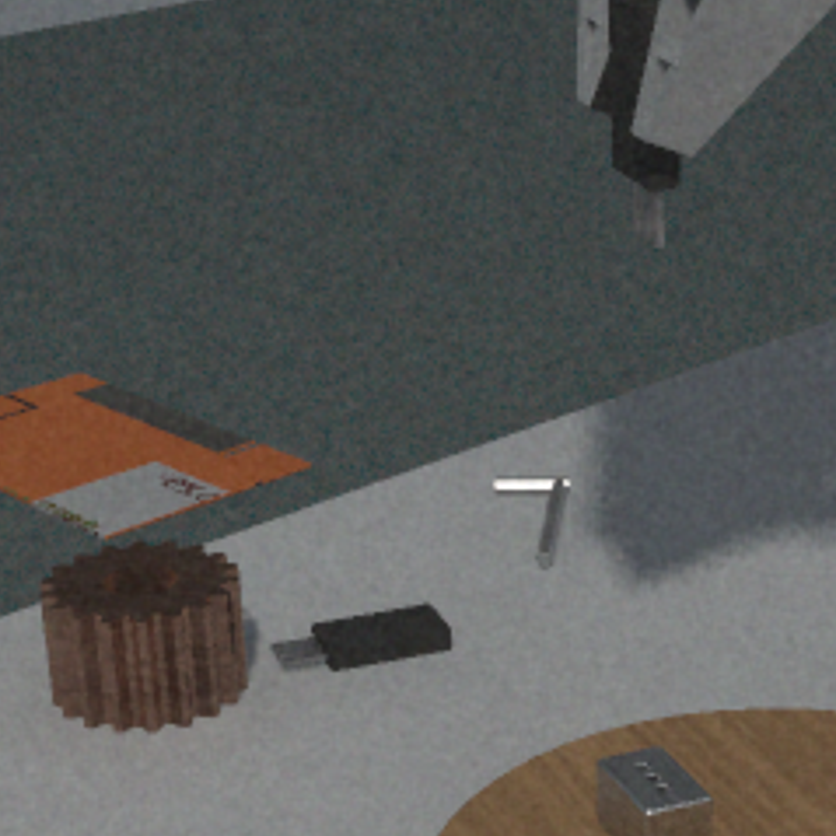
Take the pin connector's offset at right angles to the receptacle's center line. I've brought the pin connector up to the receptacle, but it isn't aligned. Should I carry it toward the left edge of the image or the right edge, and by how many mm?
The right edge, 2 mm
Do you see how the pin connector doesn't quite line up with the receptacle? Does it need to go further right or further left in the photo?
It needs to go further right.
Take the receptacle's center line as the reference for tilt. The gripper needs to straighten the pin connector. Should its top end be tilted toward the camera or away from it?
away
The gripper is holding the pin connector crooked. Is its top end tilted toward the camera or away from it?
toward
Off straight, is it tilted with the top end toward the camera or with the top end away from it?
Top toward
